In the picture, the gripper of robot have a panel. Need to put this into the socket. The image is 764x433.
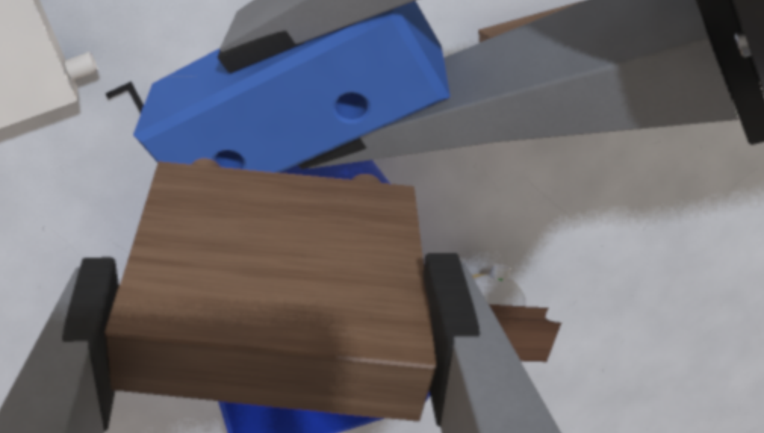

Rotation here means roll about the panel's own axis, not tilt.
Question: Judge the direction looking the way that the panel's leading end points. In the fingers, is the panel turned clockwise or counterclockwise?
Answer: clockwise
